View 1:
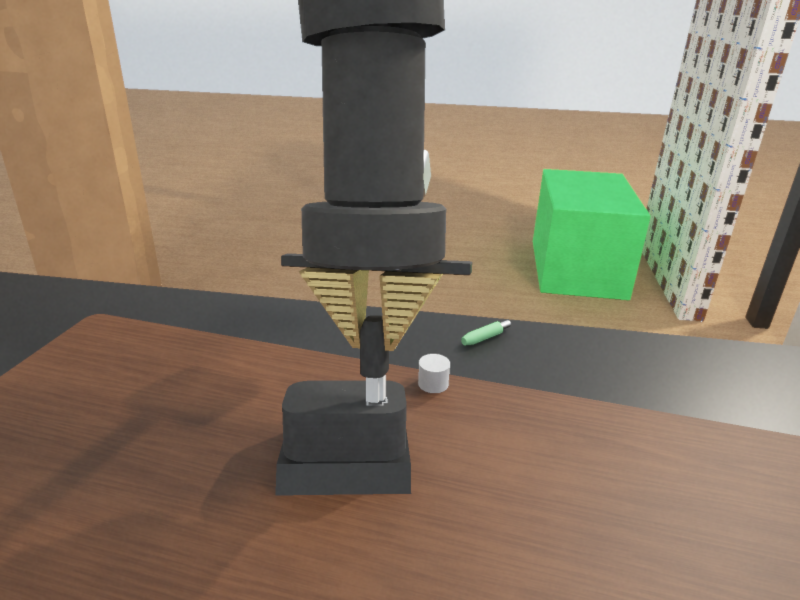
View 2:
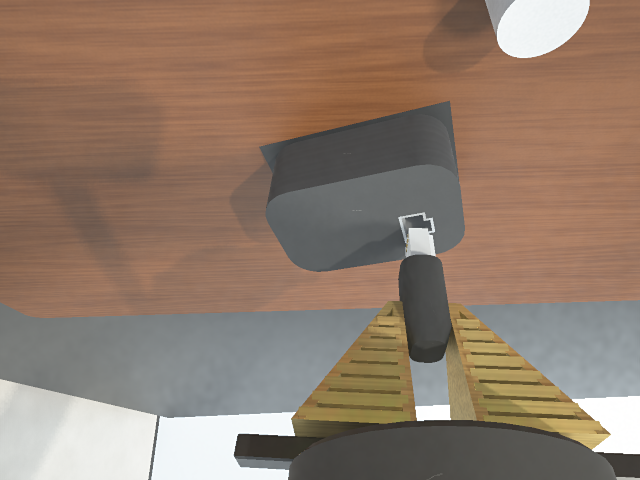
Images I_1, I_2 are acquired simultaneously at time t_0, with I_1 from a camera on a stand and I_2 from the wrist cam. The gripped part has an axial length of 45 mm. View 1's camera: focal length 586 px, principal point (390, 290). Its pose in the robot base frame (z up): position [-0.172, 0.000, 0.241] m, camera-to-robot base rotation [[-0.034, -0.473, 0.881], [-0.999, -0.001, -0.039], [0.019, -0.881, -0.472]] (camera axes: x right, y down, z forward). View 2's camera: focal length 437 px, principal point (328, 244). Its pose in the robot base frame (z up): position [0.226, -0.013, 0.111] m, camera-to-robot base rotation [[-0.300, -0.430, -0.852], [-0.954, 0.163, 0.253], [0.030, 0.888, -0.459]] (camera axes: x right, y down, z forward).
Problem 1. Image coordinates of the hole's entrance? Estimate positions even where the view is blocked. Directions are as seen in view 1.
(374, 399)
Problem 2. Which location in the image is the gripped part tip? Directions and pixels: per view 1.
(374, 398)
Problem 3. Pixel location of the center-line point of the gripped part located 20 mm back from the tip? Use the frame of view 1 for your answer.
(374, 363)
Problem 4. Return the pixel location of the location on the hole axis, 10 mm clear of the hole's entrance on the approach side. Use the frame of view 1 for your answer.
(375, 383)
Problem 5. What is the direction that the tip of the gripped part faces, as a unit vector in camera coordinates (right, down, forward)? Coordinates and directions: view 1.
[0.00, 0.98, 0.21]
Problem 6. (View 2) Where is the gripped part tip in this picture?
(416, 238)
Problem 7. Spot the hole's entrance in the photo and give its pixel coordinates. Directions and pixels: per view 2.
(414, 228)
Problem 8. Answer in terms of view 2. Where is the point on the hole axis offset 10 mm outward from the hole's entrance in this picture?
(417, 249)
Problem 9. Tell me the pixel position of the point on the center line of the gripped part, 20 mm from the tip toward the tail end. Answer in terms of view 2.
(420, 282)
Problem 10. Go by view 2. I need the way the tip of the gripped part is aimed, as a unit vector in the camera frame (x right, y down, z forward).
[0.06, -0.74, 0.67]
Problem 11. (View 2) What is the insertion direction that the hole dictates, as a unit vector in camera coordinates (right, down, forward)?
[0.04, -0.76, 0.65]
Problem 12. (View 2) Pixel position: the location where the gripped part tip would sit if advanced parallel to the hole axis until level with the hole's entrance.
(415, 234)
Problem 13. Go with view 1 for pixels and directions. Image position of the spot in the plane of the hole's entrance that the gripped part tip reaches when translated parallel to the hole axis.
(374, 402)
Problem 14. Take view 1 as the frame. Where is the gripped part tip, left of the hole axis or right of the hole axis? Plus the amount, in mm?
0 mm
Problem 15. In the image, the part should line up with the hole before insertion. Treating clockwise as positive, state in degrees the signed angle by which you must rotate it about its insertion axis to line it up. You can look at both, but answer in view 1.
-16.0°
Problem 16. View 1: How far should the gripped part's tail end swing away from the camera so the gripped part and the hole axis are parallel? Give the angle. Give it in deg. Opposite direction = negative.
-1.6
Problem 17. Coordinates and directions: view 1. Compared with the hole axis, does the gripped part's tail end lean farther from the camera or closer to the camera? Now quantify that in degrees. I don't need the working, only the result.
1.6° farther
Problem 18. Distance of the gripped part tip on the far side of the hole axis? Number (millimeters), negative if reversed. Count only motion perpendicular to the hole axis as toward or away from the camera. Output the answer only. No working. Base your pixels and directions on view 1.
-3
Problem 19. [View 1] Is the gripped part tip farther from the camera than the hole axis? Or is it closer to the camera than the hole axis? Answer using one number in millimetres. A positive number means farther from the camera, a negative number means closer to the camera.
-3
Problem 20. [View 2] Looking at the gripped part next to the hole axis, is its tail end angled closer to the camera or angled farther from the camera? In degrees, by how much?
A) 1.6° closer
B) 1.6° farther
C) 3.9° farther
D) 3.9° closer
A
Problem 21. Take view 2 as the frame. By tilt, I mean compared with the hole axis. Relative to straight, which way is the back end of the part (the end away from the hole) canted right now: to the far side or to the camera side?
Camera side
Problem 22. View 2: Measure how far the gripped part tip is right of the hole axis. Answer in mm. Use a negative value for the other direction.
0
